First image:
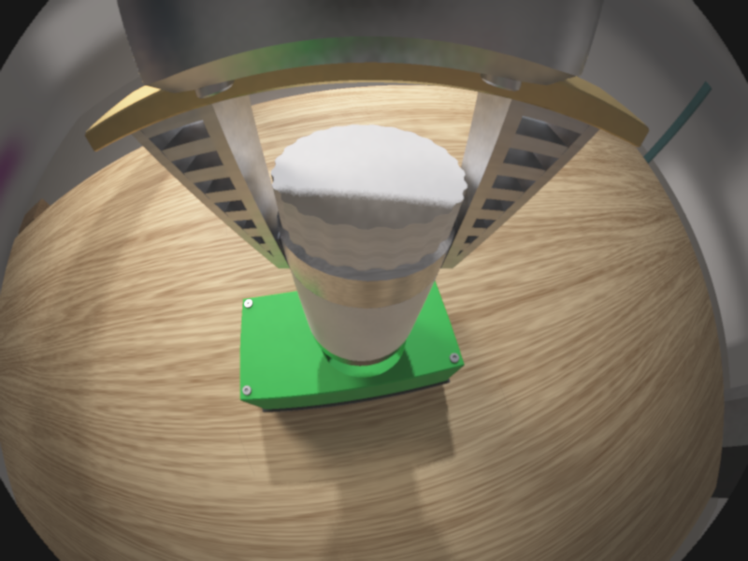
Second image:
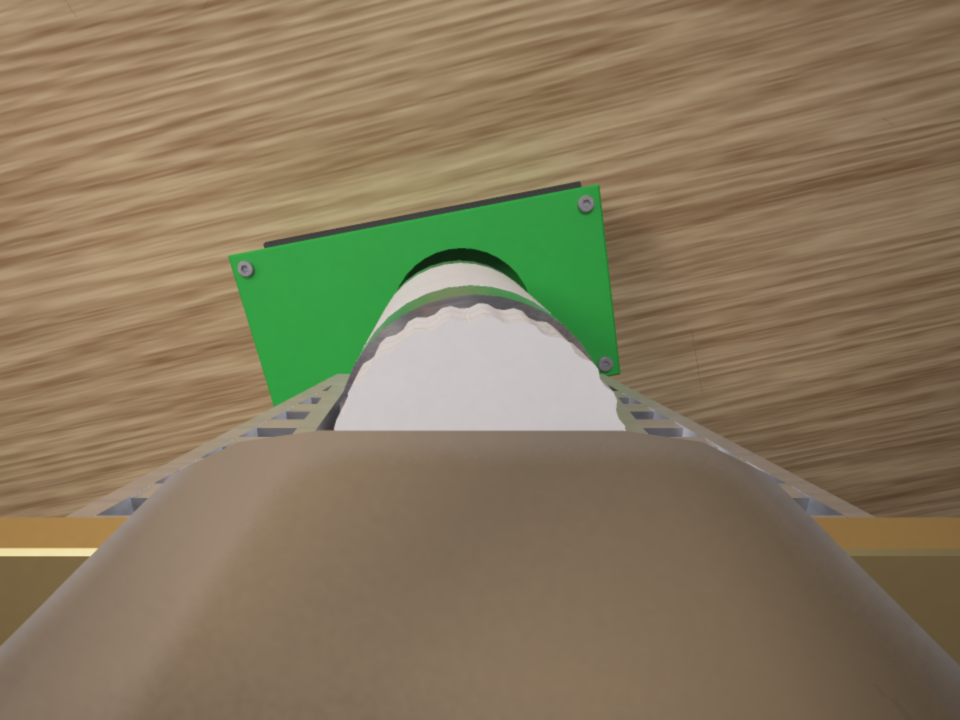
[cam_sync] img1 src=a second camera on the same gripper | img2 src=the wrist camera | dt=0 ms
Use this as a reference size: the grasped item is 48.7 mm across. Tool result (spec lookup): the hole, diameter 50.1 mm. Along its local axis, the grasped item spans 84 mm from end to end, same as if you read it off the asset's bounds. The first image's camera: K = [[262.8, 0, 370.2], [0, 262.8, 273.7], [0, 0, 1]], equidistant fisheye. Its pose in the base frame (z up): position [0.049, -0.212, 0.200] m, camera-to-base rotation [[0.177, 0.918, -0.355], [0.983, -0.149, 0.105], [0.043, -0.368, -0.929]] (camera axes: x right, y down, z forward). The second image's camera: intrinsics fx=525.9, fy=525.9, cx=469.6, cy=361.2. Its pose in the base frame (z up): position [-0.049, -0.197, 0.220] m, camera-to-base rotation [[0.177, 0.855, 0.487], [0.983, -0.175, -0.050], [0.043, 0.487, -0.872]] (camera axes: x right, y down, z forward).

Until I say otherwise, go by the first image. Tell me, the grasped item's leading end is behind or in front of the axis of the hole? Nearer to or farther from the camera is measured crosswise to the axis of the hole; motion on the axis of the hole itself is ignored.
in front
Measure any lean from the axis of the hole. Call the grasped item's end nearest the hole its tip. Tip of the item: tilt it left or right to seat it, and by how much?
Right by 3°
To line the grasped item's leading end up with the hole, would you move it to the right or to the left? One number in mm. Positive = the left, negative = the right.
-0.5
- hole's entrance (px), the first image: (362, 334)
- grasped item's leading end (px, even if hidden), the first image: (360, 318)
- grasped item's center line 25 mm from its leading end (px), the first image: (361, 292)
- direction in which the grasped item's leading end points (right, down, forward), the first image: [-0.06, 0.57, 0.82]
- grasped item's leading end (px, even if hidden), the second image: (459, 339)
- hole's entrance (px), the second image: (462, 320)
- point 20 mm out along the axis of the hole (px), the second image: (461, 332)
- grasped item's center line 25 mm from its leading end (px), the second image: (463, 361)
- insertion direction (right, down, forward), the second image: [0.00, -0.27, 0.96]
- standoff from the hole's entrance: 24.0 mm
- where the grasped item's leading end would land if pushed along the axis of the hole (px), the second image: (461, 324)
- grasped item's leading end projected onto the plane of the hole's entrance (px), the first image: (361, 336)
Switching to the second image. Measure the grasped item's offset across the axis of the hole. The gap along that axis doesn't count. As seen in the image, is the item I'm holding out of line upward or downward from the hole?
downward
